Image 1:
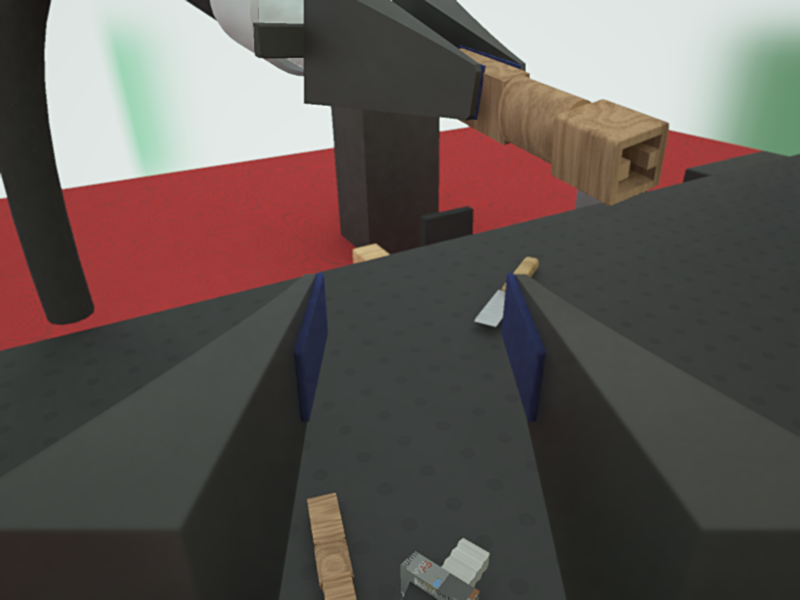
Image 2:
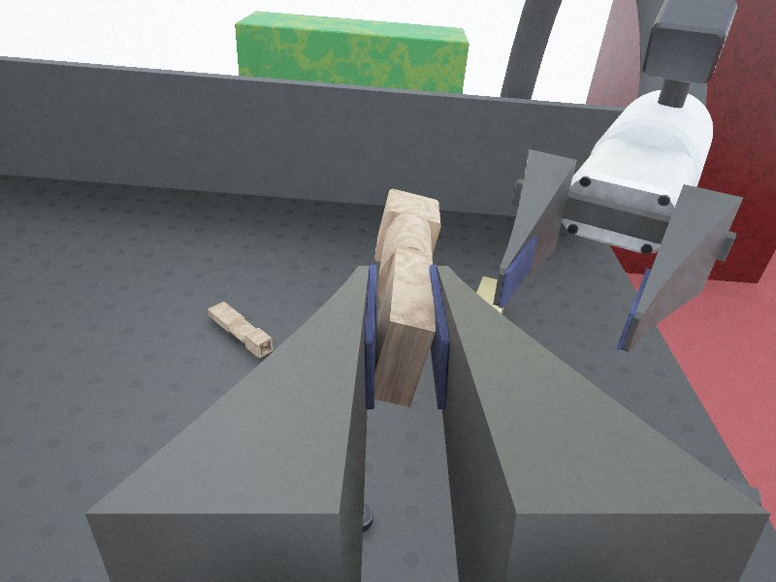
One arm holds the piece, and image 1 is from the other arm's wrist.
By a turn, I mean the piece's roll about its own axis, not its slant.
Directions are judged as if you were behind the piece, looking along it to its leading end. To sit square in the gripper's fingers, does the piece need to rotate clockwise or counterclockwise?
Counterclockwise
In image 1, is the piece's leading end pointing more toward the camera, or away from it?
Toward
